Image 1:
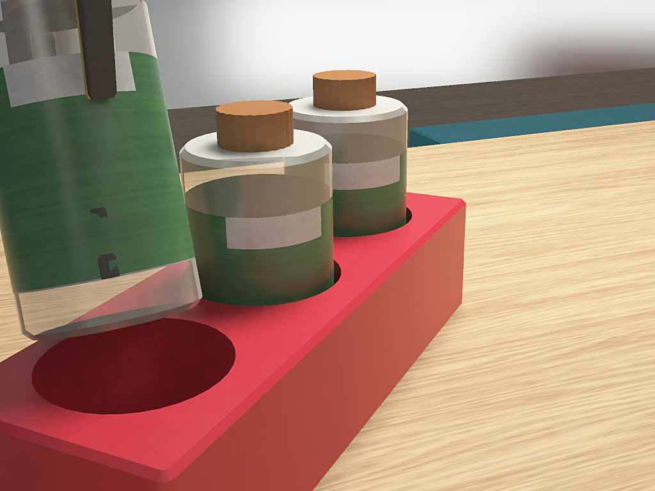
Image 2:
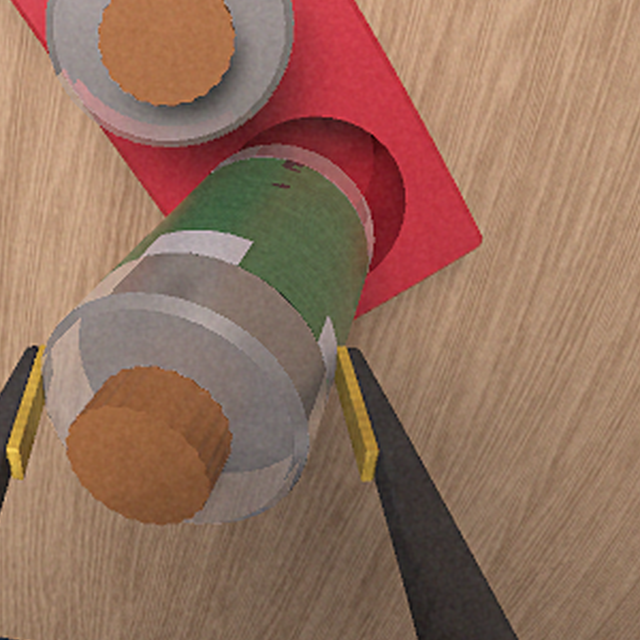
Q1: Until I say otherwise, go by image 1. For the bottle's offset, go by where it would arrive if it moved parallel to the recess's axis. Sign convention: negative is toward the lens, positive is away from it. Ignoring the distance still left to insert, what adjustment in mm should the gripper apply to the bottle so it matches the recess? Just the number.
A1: -8
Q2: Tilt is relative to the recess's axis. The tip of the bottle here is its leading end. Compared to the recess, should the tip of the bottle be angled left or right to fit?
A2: Left.
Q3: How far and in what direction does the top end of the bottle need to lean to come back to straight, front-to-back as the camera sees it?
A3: 19° toward the camera
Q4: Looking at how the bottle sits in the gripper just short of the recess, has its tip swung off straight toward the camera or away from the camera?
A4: Its tip has swung 19° toward the camera.
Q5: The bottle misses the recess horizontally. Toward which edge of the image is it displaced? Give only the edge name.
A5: left
